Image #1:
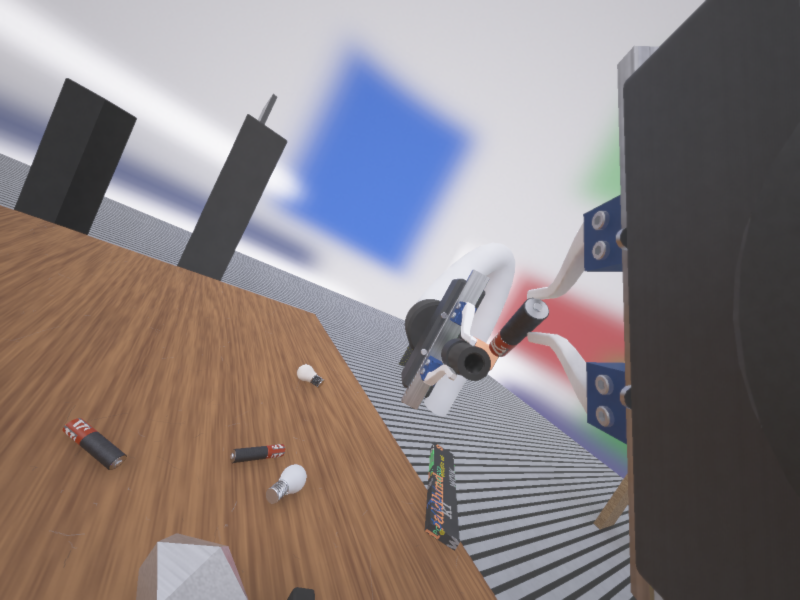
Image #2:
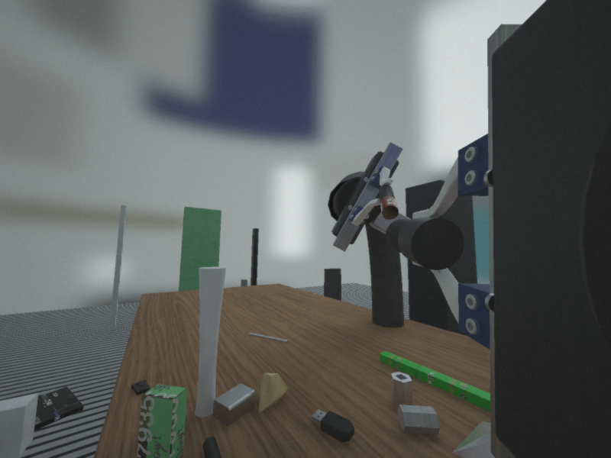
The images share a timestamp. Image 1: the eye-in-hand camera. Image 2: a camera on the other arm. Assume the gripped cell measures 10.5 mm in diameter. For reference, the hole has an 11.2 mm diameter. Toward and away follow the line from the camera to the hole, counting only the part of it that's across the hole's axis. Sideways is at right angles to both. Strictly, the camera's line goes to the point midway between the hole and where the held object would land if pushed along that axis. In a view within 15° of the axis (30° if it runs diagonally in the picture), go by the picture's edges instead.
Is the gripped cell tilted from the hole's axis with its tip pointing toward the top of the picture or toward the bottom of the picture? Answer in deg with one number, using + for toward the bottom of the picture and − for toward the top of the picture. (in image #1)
26
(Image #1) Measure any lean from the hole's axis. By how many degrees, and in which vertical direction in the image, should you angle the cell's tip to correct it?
26° up
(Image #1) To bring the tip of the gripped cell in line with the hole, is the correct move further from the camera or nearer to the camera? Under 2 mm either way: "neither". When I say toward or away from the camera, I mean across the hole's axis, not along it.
Nearer
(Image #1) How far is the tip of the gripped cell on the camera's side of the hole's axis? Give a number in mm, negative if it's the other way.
-4.8
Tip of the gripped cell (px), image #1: (498, 348)
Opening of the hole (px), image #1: (474, 363)
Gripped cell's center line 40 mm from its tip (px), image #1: (532, 312)
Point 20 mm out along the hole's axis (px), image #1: (487, 370)
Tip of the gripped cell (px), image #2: (390, 212)
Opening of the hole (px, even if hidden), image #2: (402, 235)
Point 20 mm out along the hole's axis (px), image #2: (390, 232)
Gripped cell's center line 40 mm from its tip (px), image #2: (385, 192)
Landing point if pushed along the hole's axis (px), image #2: (397, 212)
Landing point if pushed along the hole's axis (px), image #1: (489, 345)
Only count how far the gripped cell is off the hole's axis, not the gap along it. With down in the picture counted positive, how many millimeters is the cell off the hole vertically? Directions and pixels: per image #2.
-12.8 mm
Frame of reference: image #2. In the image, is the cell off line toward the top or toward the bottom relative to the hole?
Toward the top
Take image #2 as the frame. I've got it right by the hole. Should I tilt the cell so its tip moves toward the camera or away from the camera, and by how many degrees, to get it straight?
Tip away from the camera, 11°
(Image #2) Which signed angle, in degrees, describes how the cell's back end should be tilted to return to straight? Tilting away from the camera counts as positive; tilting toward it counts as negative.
-11°
